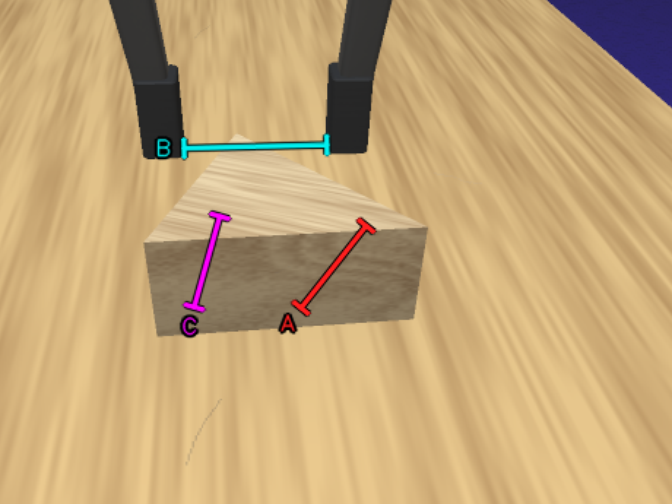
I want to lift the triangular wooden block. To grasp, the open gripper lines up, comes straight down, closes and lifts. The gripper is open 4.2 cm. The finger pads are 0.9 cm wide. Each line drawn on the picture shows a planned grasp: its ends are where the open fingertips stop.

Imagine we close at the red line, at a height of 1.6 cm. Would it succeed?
Yes.
